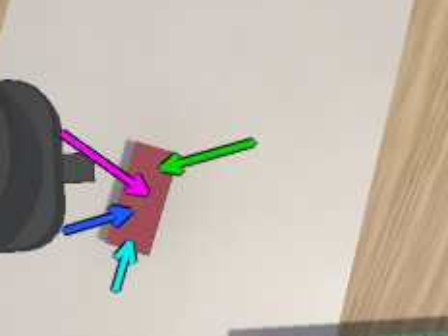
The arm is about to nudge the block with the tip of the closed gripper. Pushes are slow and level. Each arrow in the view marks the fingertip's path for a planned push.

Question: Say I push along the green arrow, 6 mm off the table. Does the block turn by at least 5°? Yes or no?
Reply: Yes
